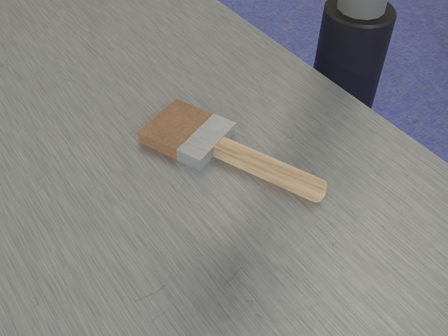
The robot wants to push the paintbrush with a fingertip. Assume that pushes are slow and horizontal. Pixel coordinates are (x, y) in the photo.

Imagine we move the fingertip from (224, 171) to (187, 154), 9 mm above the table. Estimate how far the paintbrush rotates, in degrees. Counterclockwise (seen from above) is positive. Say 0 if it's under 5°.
-13
